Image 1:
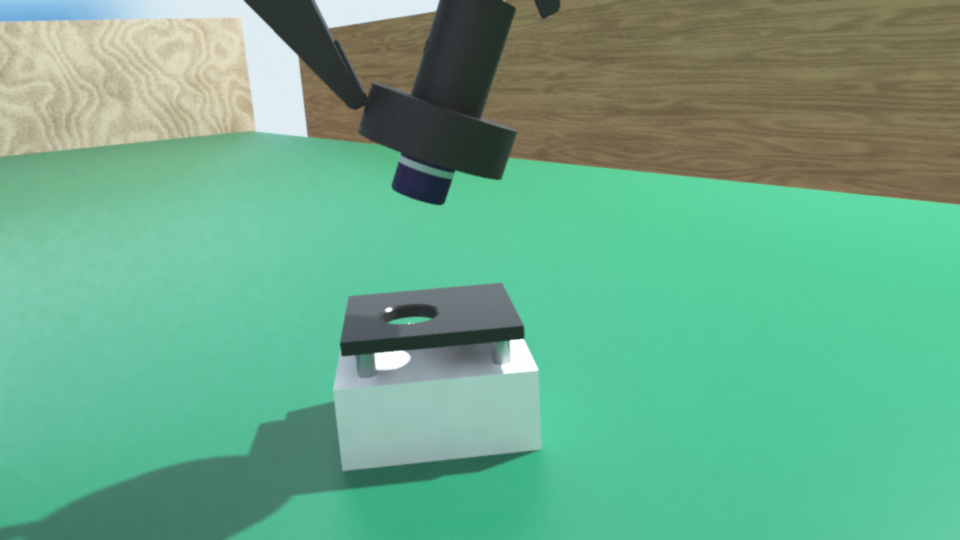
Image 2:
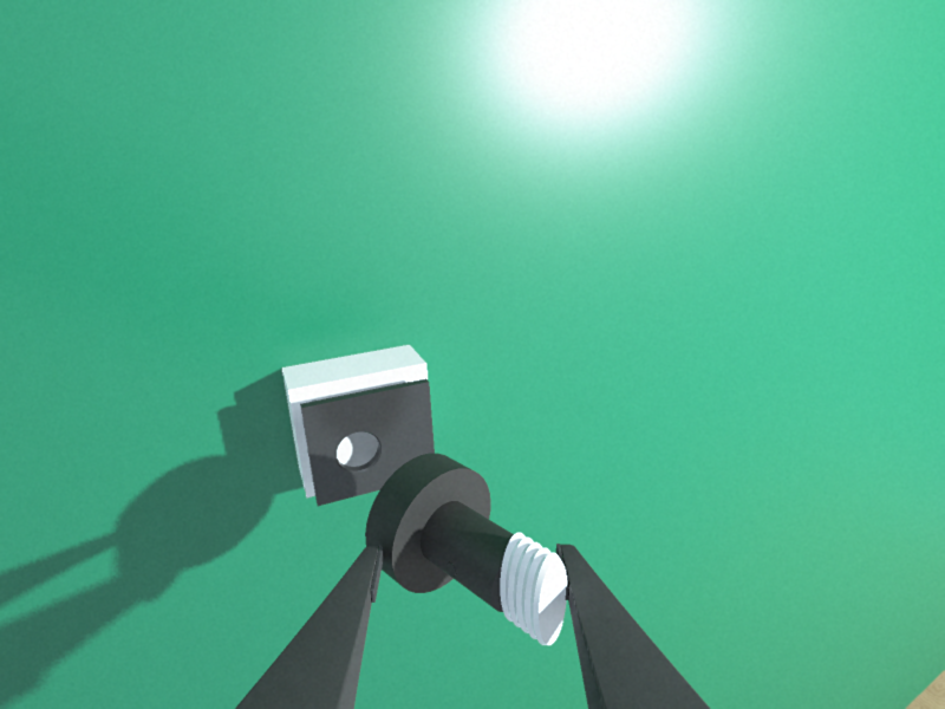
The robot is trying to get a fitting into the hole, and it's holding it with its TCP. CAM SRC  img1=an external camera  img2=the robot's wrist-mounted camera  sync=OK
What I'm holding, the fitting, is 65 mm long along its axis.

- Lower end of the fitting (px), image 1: (417, 196)
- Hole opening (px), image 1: (409, 313)
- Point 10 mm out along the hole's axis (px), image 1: (405, 278)
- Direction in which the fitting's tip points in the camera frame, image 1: [-0.32, 0.93, 0.21]
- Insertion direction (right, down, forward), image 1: [0.06, 0.96, 0.26]
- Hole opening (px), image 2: (359, 452)
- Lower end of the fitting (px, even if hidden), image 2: (395, 497)
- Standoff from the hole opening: 32 mm
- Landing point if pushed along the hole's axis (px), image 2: (372, 450)
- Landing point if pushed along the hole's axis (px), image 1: (426, 312)
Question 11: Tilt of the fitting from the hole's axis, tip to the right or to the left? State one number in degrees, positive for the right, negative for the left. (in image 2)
-21
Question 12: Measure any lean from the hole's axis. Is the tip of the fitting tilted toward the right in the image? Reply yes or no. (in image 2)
no
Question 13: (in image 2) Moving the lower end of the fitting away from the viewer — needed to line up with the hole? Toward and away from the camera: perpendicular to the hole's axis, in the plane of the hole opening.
No
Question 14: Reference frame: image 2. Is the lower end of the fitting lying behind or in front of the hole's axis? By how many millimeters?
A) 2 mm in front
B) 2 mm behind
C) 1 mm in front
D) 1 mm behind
B
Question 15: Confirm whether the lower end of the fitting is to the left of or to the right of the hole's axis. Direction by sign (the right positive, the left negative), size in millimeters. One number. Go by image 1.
5
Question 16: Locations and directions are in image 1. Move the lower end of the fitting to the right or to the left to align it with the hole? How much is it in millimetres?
Left, 5 mm
